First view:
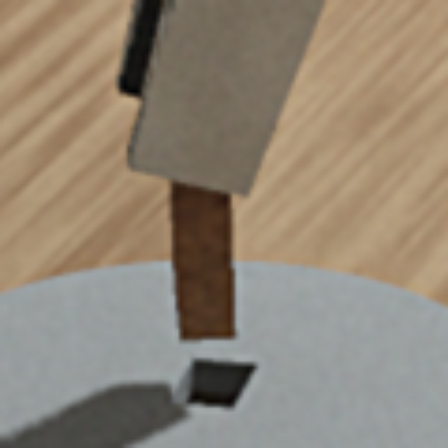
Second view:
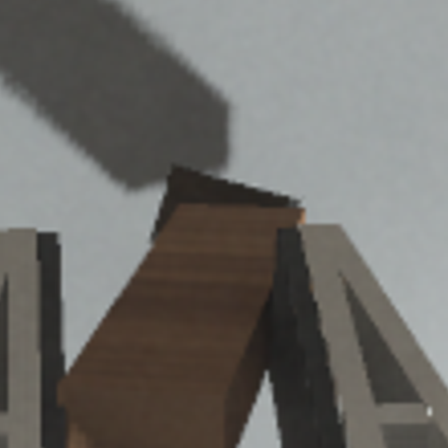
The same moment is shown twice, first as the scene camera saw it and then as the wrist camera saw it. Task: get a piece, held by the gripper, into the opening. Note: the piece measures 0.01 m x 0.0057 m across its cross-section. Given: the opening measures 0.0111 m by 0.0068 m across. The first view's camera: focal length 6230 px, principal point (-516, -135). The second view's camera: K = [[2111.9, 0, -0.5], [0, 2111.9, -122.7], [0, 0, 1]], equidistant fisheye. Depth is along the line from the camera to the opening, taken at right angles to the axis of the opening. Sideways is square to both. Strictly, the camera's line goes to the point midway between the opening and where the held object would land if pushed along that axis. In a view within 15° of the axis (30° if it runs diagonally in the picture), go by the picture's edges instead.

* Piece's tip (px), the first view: (204, 309)
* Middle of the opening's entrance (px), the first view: (212, 382)
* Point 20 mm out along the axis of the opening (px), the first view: (209, 201)
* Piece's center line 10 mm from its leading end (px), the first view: (201, 231)
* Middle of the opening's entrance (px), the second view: (224, 220)
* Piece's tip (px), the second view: (241, 240)
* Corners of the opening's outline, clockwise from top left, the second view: (173, 165), (299, 200), (274, 274), (149, 241)
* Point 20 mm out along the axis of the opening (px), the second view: (255, 295)
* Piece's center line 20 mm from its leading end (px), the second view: (204, 312)
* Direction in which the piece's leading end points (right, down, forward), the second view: [0.24, -0.09, 0.97]
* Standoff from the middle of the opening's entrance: 8 mm
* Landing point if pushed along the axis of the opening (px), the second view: (229, 213)
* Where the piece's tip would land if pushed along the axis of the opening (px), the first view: (205, 381)
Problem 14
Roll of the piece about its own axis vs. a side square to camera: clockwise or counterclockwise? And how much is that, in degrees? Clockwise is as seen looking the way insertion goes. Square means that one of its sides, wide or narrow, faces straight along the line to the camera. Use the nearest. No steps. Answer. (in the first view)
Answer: 3° counterclockwise
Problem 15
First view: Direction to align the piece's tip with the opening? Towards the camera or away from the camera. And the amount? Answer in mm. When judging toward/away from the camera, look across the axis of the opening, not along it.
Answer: 0 mm
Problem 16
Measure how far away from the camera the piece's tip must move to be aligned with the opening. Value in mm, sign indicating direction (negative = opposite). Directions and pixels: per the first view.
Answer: 0
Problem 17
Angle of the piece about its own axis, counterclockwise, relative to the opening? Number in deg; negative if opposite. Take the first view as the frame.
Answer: 17
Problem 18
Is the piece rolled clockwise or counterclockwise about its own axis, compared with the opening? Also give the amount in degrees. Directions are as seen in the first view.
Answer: 17° counterclockwise
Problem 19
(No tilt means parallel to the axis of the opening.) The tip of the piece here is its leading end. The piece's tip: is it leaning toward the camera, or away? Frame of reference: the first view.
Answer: away
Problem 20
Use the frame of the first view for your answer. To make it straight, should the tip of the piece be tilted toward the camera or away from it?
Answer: The tip should be tilted 15° toward the camera.
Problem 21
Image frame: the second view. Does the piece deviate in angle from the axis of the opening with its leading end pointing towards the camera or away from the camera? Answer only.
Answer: Away
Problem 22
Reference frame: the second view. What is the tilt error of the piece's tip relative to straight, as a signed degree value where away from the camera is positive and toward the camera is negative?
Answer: +7°
